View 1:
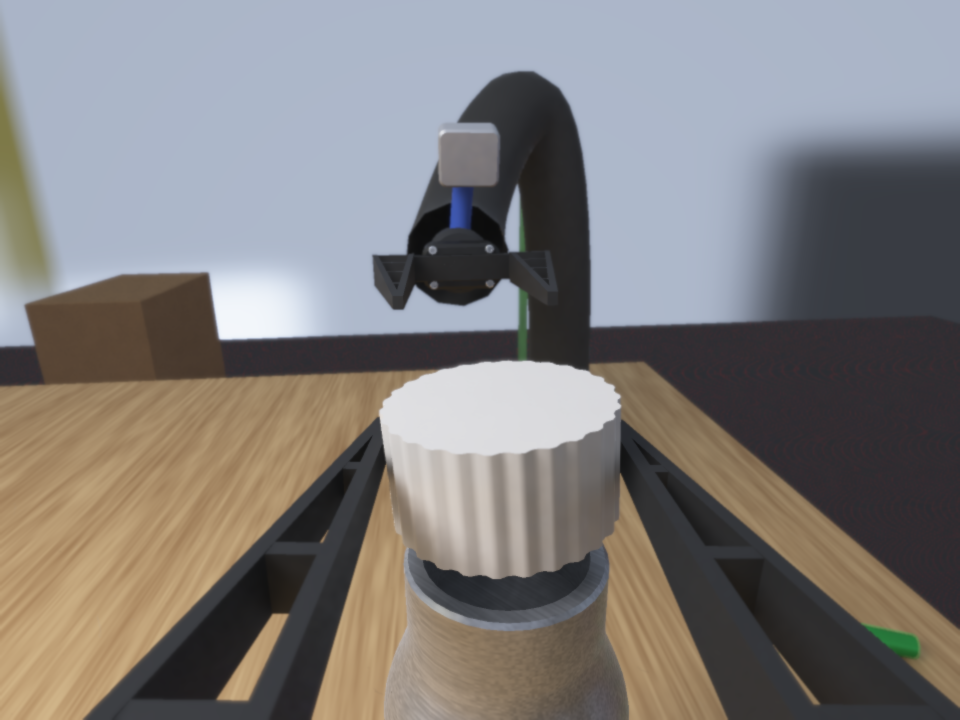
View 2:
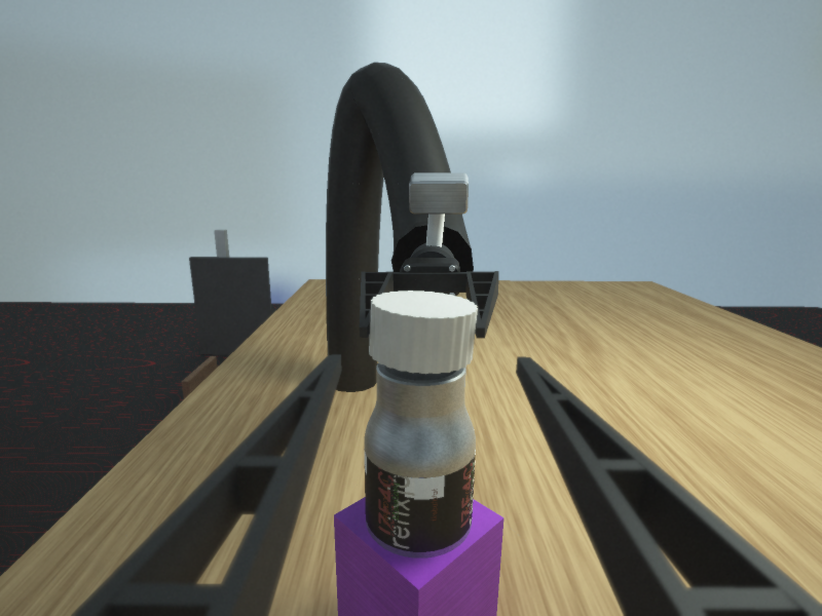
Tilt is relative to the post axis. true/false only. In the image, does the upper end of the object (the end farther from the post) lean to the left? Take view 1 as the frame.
true
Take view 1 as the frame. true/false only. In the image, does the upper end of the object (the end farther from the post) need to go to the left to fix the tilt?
false
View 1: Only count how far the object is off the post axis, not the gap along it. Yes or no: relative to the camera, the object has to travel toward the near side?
Yes
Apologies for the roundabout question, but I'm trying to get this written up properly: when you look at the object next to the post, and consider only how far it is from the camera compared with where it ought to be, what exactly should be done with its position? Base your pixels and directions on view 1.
Move it closer to the camera
